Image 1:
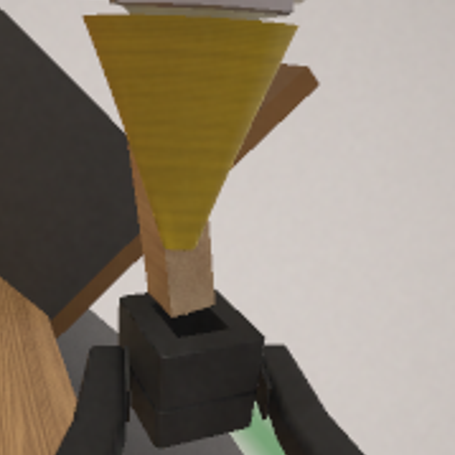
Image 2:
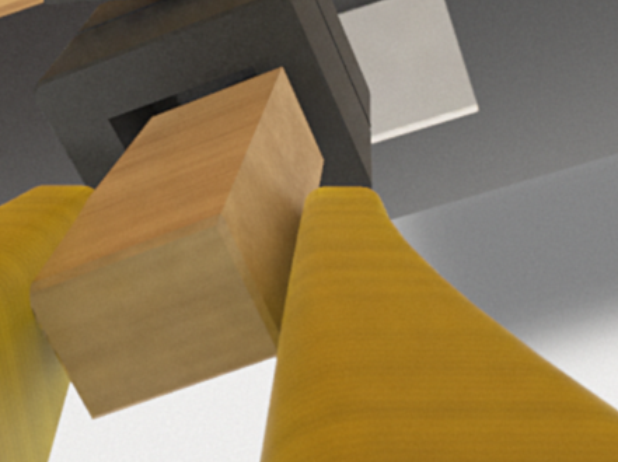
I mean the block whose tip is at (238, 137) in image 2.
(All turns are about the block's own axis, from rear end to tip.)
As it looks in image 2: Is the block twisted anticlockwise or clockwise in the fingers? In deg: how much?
anticlockwise, 22 degrees

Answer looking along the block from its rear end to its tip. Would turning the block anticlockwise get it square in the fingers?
no
